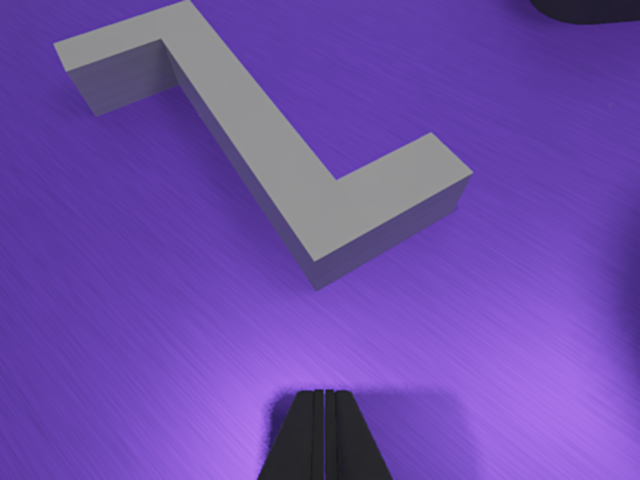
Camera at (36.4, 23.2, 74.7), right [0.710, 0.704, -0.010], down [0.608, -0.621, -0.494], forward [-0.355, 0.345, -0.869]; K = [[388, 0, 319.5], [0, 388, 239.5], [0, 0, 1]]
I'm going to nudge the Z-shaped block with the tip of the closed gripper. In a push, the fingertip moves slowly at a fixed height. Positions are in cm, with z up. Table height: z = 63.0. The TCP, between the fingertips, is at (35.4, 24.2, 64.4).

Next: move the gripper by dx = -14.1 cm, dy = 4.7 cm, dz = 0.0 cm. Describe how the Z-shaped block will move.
It slides along with almost no turn.
